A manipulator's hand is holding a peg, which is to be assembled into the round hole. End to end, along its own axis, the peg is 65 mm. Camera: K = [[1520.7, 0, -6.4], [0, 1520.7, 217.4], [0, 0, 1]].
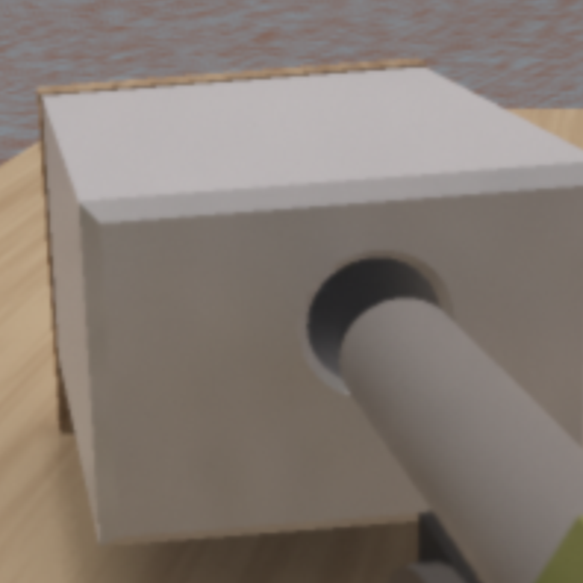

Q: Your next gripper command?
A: It's lined up and straight, so guide it straight in.
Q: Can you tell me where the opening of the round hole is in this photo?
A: [376, 325]
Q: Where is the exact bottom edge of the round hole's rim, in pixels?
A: [372, 388]
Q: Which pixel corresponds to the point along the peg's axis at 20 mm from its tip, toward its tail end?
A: [473, 443]
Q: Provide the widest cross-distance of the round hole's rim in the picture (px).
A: 137
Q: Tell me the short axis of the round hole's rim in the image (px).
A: 125
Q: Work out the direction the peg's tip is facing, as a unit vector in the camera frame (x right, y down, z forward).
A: [-0.03, -0.26, 0.97]
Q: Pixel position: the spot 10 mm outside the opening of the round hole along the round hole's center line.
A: [406, 359]
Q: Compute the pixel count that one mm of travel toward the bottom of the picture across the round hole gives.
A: 9.5
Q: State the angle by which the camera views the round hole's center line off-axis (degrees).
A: 24.5
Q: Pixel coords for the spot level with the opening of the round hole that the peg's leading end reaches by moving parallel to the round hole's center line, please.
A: [371, 322]
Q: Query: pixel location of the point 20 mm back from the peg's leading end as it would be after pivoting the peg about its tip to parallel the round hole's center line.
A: [473, 443]
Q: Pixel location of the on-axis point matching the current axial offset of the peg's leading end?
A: [406, 360]
